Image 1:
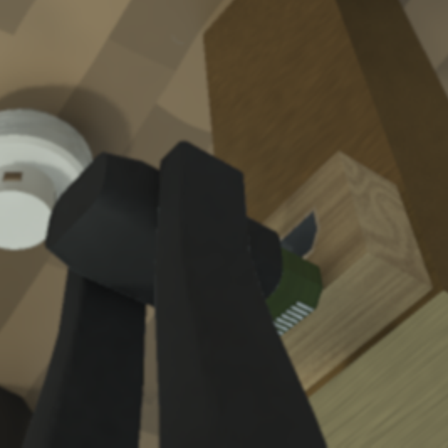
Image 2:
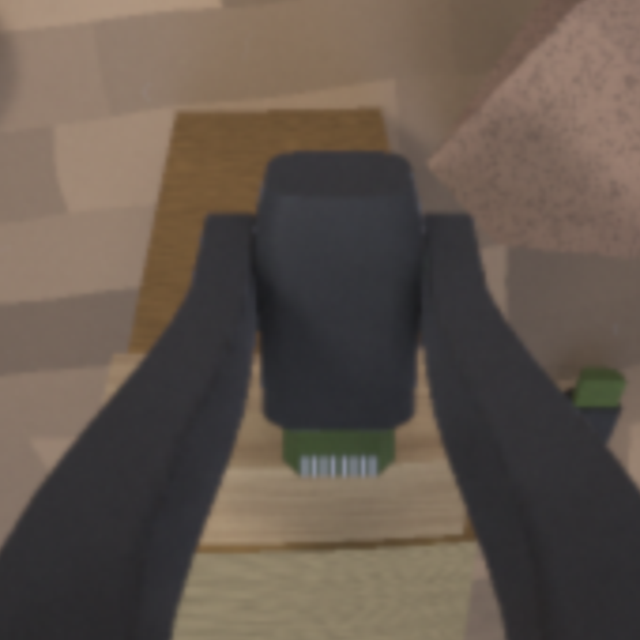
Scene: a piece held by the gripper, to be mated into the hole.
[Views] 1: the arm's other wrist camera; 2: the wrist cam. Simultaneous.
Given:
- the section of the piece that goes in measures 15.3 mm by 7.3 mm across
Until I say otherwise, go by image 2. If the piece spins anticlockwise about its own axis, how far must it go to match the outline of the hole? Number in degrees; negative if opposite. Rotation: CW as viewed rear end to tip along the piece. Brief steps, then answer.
Across its tip, its midline runs from (283, 458) to (394, 458)
Matched to the hole, that would run from (283, 461) to (394, 456)
So it's rolled about 3° clockwise
Final answer: 3
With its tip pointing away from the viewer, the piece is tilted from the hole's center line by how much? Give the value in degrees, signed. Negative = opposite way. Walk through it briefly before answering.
If it were straight, the piece would be seen about 46° from end-on
It's seen about 46° from end-on
Its rear end leans 46 - 46 = 0°
Final answer: 0
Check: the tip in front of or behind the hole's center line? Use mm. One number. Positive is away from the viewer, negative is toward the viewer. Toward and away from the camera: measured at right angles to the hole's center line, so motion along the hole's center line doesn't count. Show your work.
Image 2: tip at (338, 459), hole at (339, 402)
Image 1: tip at (294, 307), hole at (289, 250)
Let g be the gap along the axis, d the offset away from image 2's camera, and s the offset to the right in image 2
s ≈ -0.1 mm
In image 2 it looks -8.1 mm out along the axis: 0.75 g + 0.66 d = -8.1
In image 1 it looks 8.3 mm across the axis (down is positive): -0.64 d - 0.77 s = 8.3
Solving: g = 0.5 mm, d = -12.8 mm
Final answer: -12.8
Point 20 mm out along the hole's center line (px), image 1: (206, 207)
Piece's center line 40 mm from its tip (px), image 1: (106, 215)
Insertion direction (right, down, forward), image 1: [0.78, 0.50, 0.38]
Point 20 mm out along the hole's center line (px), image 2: (339, 294)
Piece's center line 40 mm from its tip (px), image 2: (338, 216)
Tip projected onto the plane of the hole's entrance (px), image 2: (338, 461)
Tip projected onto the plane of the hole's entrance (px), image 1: (296, 308)
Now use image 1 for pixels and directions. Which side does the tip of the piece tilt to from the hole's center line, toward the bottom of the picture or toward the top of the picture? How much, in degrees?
0 degrees
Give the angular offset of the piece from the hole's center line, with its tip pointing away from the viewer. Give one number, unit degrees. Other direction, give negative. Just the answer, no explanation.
0
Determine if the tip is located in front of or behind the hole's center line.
In front
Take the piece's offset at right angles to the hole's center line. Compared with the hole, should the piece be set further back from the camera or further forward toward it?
Further back
